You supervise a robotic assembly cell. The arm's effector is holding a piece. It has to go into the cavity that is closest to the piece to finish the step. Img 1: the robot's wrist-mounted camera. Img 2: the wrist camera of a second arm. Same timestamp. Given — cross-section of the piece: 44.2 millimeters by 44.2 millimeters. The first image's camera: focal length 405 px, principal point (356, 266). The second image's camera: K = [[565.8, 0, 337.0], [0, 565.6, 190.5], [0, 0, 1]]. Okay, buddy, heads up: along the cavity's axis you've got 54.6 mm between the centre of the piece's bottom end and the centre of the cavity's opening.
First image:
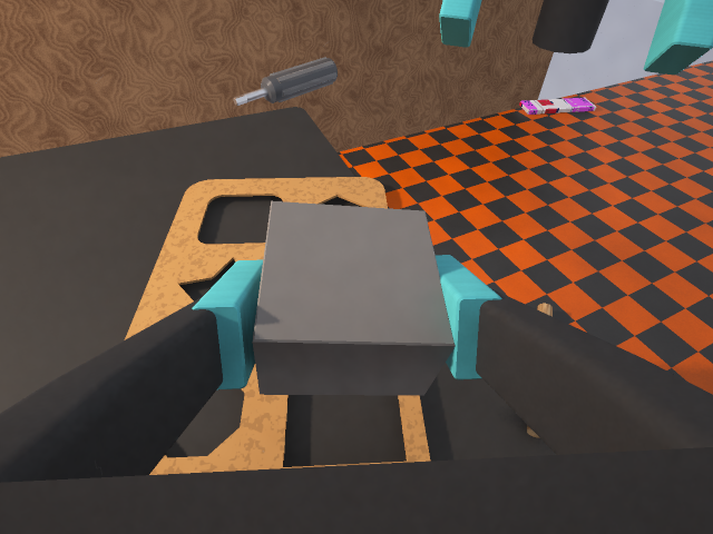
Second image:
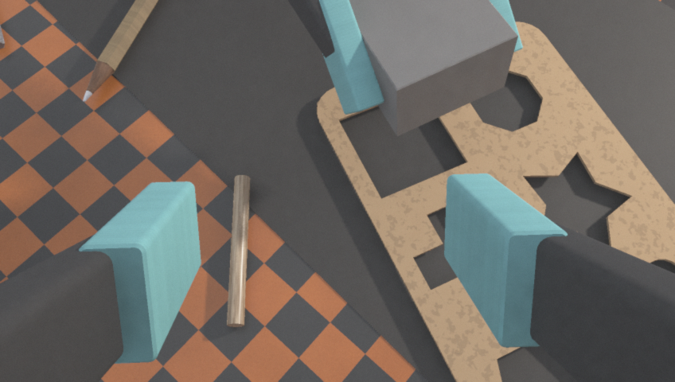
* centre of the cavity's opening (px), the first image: (343, 404)
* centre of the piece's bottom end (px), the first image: (341, 324)
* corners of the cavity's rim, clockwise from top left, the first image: (290, 357), (393, 353), (407, 461), (282, 467)
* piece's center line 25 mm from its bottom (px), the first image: (351, 273)
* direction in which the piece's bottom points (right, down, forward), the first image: [-0.13, 0.64, 0.76]
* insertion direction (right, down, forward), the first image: [-0.01, 0.69, 0.72]
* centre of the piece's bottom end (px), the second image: (421, 69)
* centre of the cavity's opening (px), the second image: (402, 140)
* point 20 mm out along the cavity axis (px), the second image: (408, 117)
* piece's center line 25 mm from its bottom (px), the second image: (424, 23)
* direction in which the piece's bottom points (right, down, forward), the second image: [0.10, 0.43, 0.90]
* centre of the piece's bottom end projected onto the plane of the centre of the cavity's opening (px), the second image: (402, 140)
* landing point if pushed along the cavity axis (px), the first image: (343, 405)
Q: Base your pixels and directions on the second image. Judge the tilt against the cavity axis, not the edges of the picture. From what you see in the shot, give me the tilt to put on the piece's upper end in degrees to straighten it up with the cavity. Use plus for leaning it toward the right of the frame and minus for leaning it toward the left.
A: 7.5°
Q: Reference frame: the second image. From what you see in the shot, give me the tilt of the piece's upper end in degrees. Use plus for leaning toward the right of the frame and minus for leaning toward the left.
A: -7.5°
